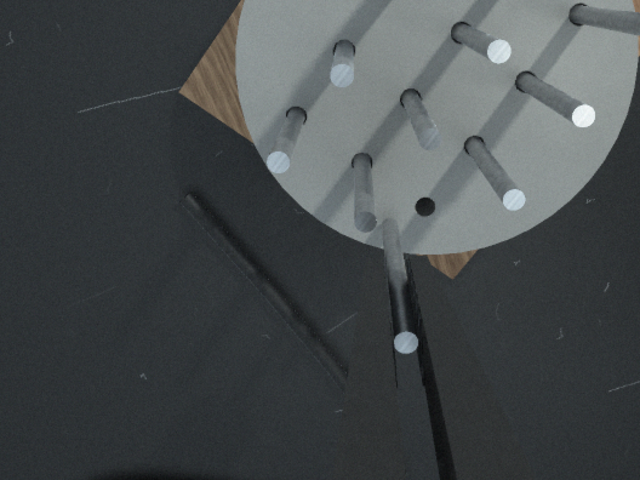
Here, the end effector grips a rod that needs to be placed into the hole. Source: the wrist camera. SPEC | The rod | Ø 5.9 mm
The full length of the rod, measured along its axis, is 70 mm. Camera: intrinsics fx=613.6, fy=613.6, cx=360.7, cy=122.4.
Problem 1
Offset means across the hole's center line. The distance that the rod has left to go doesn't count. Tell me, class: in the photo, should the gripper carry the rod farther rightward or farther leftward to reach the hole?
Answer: It should carry it farther rightward.
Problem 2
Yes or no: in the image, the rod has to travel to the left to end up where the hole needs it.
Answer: No
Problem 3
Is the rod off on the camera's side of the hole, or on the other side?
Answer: the other side
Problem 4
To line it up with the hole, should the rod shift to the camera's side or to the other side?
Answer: the camera's side
